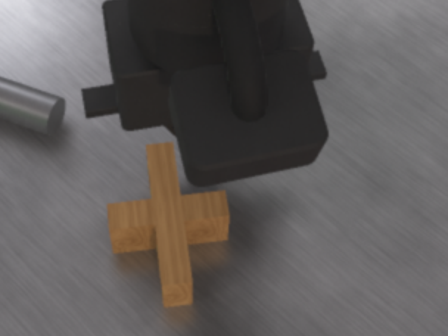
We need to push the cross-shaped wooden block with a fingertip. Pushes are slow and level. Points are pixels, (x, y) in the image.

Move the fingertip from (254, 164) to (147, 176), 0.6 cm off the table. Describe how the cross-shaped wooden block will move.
It slides, and turns counterclockwise by about 35° (seen from above).

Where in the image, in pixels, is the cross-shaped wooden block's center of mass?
(168, 222)

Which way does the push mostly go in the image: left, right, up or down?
left
